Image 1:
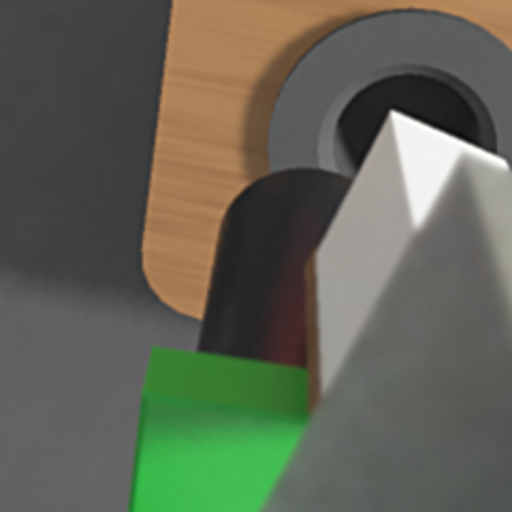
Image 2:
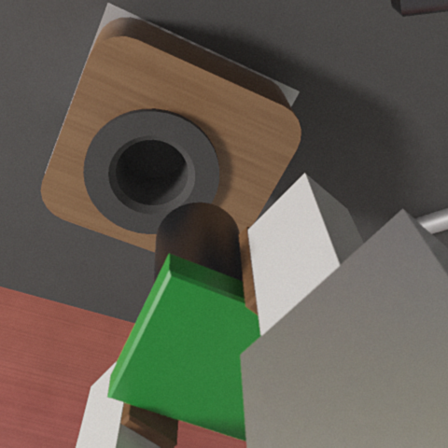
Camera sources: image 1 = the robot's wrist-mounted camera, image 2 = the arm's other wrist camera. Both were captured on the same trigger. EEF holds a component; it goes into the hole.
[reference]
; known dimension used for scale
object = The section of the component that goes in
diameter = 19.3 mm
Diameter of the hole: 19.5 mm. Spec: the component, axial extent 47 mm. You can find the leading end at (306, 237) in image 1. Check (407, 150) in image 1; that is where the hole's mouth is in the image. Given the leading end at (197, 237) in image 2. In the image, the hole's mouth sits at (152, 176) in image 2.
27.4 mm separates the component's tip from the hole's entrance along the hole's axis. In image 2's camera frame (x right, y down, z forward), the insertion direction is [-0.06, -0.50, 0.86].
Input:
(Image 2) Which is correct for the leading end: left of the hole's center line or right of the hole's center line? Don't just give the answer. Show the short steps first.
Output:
Leading end at (197, 237), hole at (152, 176)
Gap along the axis ≈ 27.4 mm
Pushed straight in, it lands at (193, 184)
Its miss has a component of 41.1 px right
Scale that way ≈ 3.74 px/mm
Offset = 41.1 / 3.74 = 11.0 mm
So: Right
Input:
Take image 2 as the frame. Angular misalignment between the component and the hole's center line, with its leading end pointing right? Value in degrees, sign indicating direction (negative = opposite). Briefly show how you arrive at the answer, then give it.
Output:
Leading end at (197, 237)
30 mm back along its center line: (204, 307)
If it were straight, that would be at (205, 321)
The difference has a component of 0.4 px left
At about 5.4 px/mm, that's 0.4 / 5.4 = 0.1 mm
Its tail end leans asin(0.1 / 30) = 0° that way
So: 0
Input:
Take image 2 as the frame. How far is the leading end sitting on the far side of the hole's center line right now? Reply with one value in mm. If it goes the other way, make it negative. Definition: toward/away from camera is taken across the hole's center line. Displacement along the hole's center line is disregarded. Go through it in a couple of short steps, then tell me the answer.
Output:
Image 2: leading end at (197, 237), hole at (152, 176)
Image 1: leading end at (306, 237), hole at (407, 150)
Let g be the gap along the axis, d the offset away from image 2's camera, and s the offset to the right in image 2
s ≈ 11.0 mm
In image 2 it looks 13.5 mm out along the axis: 0.43 g + 0.9 d - 0.07 s = 13.5
In image 1 it looks 9.0 mm out along the axis: 0.35 g - 0.92 d + 0.18 s = 9.0
Solving: g = 27.4 mm, d = 2.8 mm
So: 2.8
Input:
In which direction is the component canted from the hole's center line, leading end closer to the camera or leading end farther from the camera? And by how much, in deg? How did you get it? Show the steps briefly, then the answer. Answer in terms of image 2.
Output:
Leading end at (197, 237)
30 mm back along its center line: (204, 307)
If it were straight, that would be at (205, 321)
The difference has a component of 14.2 px closer to the camera
At about 4.27 px/mm, that's 14.2 / 4.27 = 3.3 mm
Its tail end leans asin(3.3 / 30) = 6° that way, so its leading end points farther from the camera
So: Farther, 6°
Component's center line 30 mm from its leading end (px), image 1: (296, 408)
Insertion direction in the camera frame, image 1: [0.07, -0.42, 0.90]
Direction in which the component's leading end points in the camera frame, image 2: [-0.06, -0.40, 0.91]
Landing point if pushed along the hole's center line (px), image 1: (319, 150)
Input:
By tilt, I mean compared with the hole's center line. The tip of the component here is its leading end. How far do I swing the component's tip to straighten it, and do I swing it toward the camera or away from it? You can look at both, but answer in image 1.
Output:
6°, away from the camera
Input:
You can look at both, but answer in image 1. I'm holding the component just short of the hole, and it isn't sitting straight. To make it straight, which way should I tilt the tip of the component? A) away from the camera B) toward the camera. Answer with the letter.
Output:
A
